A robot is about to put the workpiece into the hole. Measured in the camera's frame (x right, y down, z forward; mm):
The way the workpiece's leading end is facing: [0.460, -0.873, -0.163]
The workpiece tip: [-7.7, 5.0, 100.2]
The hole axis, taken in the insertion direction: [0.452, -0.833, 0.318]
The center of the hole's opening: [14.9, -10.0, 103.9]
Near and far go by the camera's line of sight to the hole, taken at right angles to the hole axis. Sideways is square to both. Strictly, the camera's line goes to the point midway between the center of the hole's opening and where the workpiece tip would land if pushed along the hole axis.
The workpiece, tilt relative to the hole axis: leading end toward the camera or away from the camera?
Toward
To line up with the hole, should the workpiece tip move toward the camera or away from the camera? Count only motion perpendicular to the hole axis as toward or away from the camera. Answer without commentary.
Toward
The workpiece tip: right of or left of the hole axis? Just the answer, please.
Left
